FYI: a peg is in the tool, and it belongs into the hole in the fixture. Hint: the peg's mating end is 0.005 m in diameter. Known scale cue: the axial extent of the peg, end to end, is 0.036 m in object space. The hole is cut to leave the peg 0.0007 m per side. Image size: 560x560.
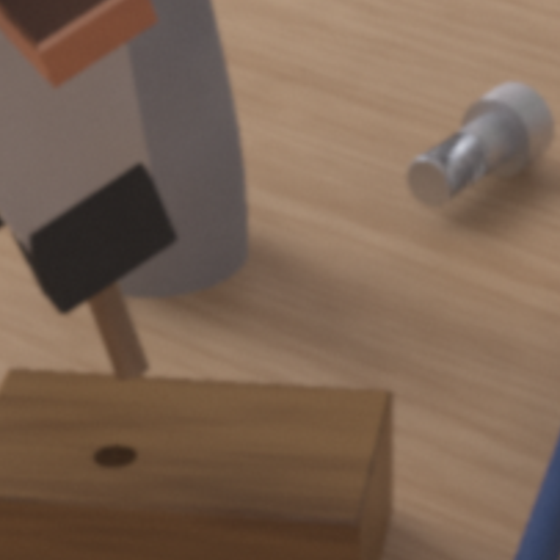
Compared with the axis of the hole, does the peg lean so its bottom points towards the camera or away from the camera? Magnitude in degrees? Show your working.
If it were straight, the peg would be seen about 60° from end-on
It's seen about 74° from end-on
Its upper end leans 74 - 60 = 14° away from the camera, so its bottom points towards the camera
Answer: towards, 14 degrees
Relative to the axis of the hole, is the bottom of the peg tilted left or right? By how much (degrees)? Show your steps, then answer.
Bottom at (133, 373)
10 mm back along its center line: (108, 307)
If it were straight, that would be at (128, 309)
The difference has a component of 20.0 px left
At about 7.3 px/mm, that's 20.0 / 7.3 = 2.7 mm
Its upper end leans asin(2.7 / 10) = 16° that way, so its bottom points right
Answer: right, 16 degrees
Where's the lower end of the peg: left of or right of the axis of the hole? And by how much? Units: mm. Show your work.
Bottom at (133, 373), hole at (115, 456)
Gap along the axis ≈ 12.2 mm
Pushed straight in, it lands at (138, 447)
Its miss has a component of 24.1 px right
Scale that way ≈ 7.06 px/mm
Offset = 24.1 / 7.06 = 3.4 mm
Answer: right, 3.4 mm
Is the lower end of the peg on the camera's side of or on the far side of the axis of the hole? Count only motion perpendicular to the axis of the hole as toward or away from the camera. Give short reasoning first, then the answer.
Bottom at (133, 373), hole at (115, 456)
Gap along the axis ≈ 12.2 mm
Pushed straight in, it lands at (138, 447)
Its miss has a component of 6.9 px away from the camera
Scale that way ≈ 3.68 px/mm
Offset = 6.9 / 3.68 = 1.9 mm
Answer: far side
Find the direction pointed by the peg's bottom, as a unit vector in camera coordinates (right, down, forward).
[0.32, 0.87, 0.39]
